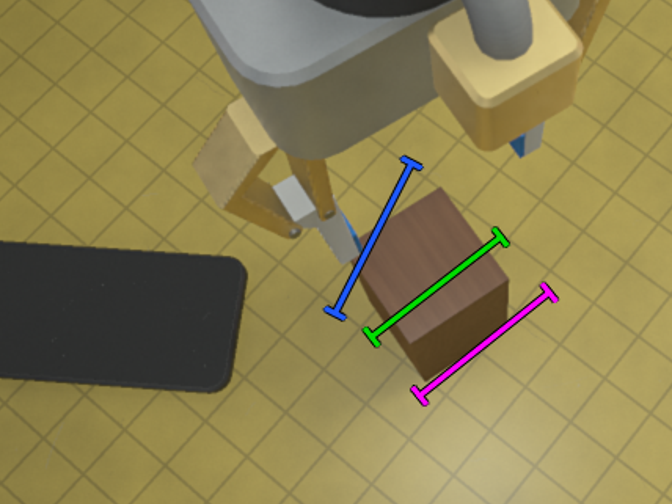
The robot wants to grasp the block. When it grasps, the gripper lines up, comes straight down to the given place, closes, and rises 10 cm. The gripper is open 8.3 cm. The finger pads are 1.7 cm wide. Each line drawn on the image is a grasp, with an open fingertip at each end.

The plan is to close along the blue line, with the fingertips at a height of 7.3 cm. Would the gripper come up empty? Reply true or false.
true
